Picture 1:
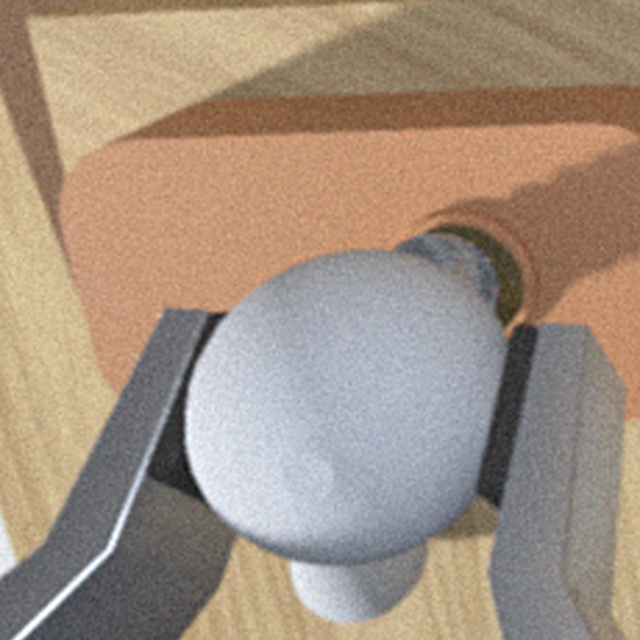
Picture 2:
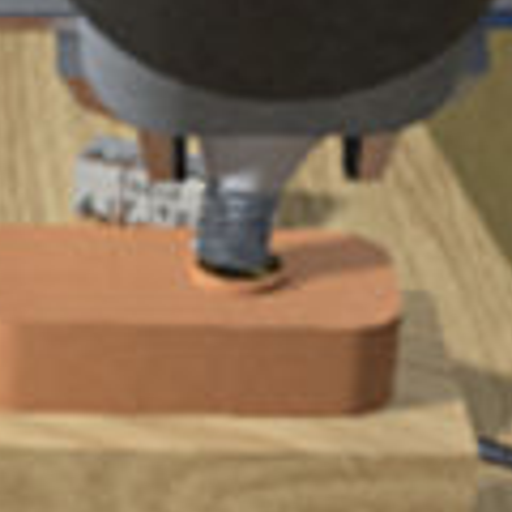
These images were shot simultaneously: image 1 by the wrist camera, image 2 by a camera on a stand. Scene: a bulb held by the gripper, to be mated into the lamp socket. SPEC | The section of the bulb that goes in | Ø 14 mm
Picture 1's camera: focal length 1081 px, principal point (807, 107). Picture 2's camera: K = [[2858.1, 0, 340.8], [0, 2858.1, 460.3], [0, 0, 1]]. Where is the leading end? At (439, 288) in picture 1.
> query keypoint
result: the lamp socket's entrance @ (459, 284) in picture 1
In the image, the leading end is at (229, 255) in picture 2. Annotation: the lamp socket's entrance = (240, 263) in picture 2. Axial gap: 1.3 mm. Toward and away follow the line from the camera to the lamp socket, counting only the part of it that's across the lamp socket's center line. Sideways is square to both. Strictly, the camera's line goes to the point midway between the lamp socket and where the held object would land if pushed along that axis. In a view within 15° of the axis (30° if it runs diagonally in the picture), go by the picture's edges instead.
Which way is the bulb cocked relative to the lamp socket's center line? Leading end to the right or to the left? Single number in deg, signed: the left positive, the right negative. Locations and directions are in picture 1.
2.1

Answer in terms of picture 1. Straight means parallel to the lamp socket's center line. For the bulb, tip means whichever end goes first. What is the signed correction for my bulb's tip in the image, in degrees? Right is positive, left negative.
2.1°

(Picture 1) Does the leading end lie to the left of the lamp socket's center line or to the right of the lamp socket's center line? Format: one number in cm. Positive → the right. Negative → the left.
-0.16

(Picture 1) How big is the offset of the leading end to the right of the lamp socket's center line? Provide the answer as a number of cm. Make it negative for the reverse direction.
-0.16

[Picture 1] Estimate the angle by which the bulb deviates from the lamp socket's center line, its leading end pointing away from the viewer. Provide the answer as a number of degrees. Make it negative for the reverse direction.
10.2

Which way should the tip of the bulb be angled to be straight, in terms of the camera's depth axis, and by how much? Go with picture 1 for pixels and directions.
Toward the camera, 10.2°

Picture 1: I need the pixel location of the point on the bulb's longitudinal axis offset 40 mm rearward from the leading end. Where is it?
(324, 454)

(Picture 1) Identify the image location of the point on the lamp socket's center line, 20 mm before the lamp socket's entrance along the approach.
(390, 372)

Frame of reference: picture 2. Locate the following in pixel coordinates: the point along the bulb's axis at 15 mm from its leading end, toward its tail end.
(246, 173)

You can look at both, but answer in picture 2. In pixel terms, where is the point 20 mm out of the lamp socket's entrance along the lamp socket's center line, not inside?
(247, 156)

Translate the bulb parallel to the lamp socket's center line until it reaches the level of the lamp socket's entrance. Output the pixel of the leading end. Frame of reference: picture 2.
(228, 262)

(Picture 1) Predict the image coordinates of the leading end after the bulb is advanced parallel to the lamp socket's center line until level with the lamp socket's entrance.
(443, 283)

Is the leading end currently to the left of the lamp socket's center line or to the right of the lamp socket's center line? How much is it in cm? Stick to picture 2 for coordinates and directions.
Left, 0.20 cm

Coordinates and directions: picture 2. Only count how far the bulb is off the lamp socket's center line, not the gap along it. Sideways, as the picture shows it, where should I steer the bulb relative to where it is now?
Further right
